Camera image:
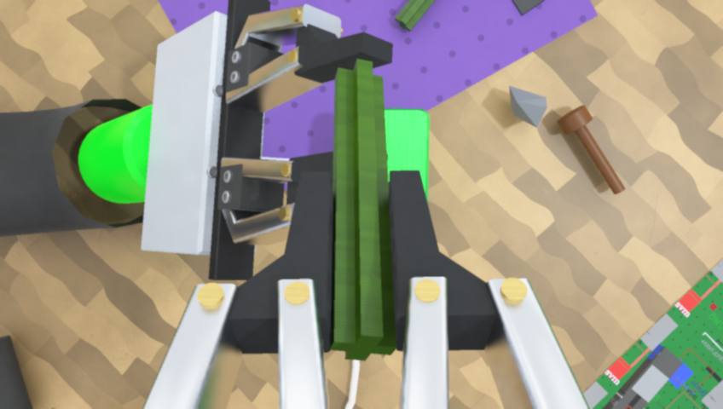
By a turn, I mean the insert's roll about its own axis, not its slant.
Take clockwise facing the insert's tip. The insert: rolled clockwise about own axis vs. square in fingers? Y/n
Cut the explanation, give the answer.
No
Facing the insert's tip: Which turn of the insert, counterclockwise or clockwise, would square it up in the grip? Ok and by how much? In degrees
Clockwise, 16°
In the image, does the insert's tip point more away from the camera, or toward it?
Away
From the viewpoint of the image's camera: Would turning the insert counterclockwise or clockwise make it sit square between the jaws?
Counterclockwise
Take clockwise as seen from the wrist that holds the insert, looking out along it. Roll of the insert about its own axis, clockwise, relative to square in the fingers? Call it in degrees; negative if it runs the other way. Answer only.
+16
